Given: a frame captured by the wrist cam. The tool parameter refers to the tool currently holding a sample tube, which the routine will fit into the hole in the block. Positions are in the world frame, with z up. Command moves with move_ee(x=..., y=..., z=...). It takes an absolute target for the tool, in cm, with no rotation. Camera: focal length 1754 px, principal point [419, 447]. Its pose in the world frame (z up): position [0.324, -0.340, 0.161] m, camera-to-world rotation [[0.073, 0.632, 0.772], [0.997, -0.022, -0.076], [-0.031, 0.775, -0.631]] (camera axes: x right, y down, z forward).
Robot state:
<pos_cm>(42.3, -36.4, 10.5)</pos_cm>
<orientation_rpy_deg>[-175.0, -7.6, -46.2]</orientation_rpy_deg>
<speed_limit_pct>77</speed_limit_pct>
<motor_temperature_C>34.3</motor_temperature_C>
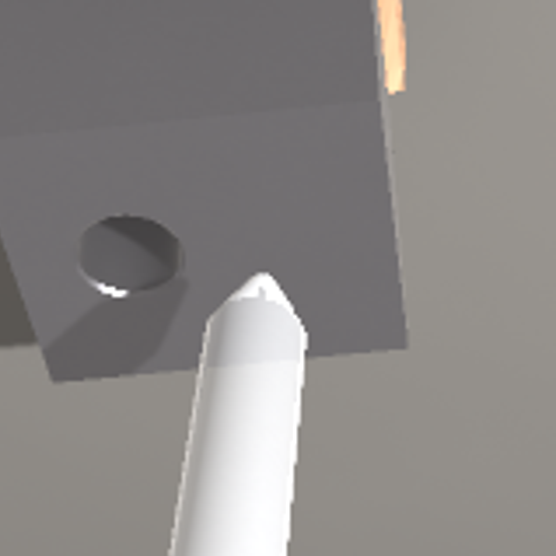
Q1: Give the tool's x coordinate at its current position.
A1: 42.3
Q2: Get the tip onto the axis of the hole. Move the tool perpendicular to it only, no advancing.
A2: move_ee(x=43.0, y=-37.7, z=10.6)
